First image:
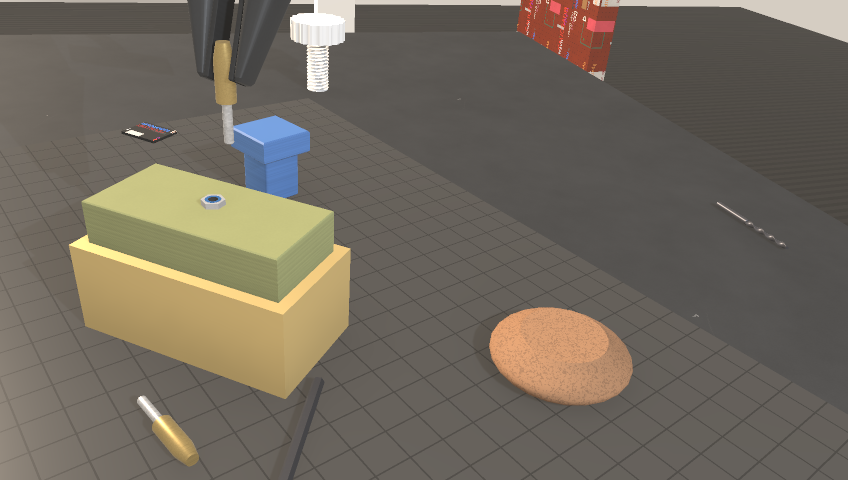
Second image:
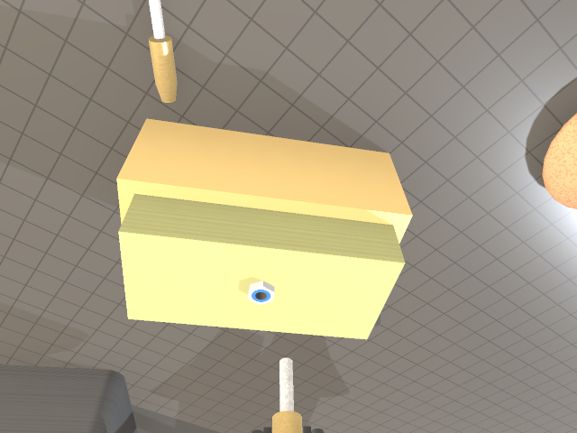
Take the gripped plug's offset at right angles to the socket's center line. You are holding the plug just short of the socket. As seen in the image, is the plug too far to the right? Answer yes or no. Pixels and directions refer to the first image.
Yes
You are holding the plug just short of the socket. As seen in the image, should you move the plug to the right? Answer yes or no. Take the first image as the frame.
No
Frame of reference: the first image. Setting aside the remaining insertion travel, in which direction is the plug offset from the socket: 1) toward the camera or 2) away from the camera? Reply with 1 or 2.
1
